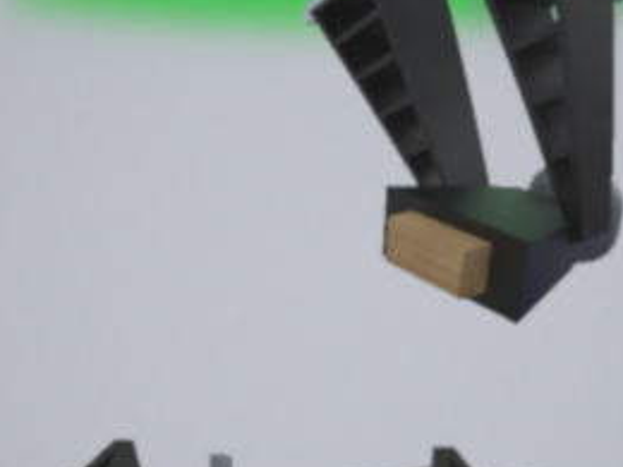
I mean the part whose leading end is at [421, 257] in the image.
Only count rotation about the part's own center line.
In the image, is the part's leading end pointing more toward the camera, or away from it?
toward
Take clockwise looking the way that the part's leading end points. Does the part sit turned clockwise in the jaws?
no
